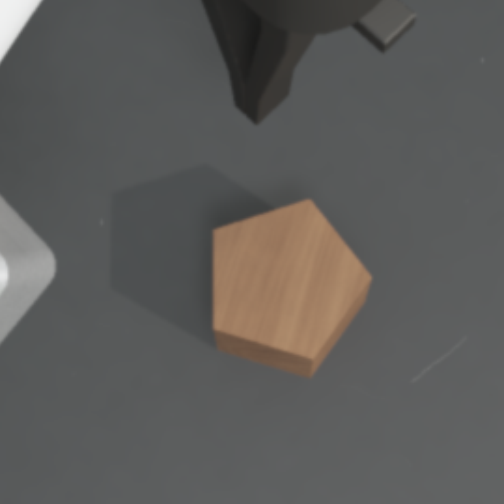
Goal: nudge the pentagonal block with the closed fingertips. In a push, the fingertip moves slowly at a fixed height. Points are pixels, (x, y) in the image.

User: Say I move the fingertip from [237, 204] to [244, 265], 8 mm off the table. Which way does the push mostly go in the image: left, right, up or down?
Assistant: down

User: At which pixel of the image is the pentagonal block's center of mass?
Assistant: [283, 291]

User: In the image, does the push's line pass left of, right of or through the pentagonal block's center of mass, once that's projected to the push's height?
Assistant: Left of it

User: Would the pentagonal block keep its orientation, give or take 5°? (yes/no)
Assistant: no
